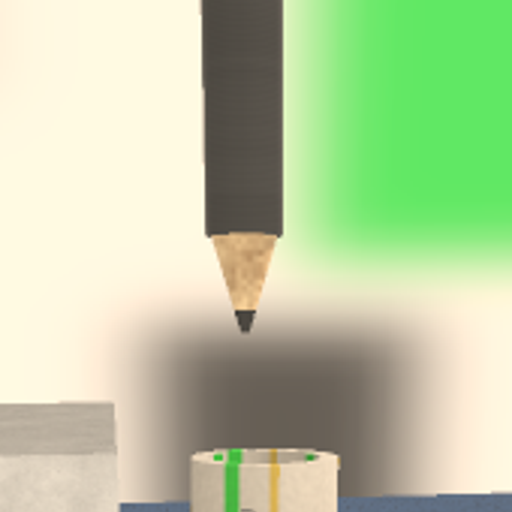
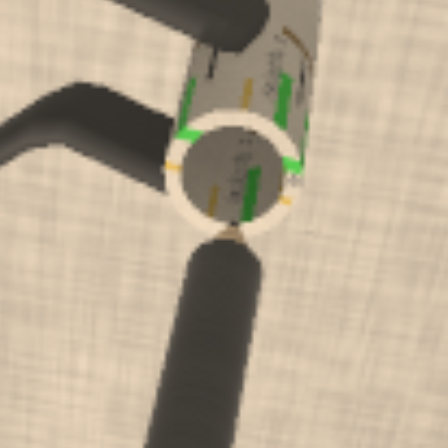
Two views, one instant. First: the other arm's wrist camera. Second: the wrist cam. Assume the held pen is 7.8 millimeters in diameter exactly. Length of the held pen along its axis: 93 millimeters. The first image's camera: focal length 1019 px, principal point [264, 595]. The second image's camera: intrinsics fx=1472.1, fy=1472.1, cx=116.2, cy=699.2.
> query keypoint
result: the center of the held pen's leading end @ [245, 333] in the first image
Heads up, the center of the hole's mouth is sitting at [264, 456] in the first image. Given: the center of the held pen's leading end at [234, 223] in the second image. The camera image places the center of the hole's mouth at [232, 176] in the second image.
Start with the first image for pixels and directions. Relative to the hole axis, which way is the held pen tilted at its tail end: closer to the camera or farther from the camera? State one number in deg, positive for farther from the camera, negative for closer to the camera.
-1.1
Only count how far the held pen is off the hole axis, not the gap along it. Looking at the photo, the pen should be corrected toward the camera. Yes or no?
Yes
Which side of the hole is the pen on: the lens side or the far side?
the far side
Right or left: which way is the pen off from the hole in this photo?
It's off to the left.
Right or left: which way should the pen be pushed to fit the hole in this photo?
It should be pushed to the right.
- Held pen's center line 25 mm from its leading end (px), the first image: [242, 66]
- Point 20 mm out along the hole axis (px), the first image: [264, 257]
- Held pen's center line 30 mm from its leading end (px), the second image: [199, 395]
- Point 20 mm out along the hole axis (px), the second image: [214, 276]
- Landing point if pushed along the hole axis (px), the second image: [244, 162]
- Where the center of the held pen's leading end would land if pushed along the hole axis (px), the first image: [245, 455]
